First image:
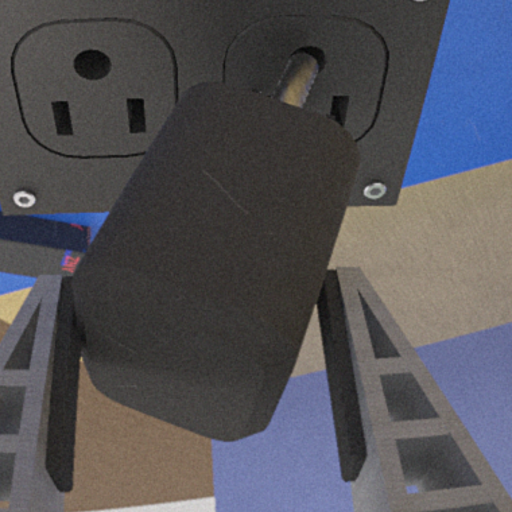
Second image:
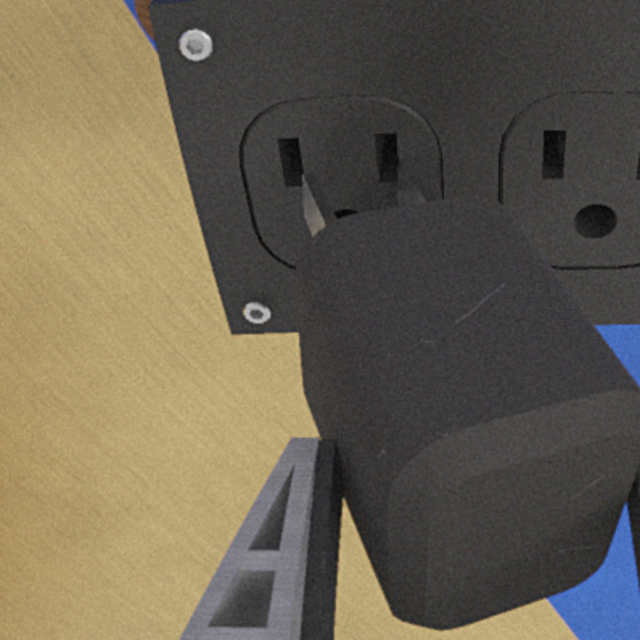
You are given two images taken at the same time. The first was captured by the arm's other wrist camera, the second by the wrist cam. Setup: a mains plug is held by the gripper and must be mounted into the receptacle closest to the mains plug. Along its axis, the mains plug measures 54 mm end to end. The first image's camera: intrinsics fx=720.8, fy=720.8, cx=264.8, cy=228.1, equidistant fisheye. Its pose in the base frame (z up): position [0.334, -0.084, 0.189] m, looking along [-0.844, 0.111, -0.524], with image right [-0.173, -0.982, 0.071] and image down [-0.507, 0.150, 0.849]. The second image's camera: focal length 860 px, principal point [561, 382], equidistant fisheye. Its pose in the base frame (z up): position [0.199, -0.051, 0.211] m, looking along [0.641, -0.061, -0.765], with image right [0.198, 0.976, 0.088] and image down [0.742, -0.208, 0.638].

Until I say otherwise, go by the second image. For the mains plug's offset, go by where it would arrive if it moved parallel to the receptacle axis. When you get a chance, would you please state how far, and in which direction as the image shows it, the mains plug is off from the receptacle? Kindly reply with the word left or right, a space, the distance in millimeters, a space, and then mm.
right 2.2 mm
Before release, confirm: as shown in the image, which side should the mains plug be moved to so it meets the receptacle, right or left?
Left
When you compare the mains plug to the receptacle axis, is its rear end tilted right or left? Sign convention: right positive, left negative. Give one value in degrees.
21.1
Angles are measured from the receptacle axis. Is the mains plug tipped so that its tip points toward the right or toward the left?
Its tip points toward the left.
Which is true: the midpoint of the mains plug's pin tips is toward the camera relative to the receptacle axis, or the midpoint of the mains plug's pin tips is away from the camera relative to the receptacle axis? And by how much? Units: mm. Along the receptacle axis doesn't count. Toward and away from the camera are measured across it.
Away, 1.5 mm
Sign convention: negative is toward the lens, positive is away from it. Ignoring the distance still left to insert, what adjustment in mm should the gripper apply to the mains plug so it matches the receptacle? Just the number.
-1.5
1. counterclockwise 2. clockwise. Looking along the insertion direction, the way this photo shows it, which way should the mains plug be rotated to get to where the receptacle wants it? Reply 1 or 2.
1
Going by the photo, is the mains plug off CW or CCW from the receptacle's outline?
It's off 6.6° CW.
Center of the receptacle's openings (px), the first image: [304, 89]
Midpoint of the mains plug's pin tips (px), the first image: [297, 91]
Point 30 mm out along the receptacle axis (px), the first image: [330, 228]
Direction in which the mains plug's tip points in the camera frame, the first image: [0.30, -0.72, 0.62]
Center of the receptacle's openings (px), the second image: [343, 192]
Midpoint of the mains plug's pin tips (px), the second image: [355, 217]
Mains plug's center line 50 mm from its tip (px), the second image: [510, 508]
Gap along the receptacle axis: 3.1 mm
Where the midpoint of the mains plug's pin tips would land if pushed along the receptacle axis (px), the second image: [357, 203]
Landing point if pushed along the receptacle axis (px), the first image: [294, 80]
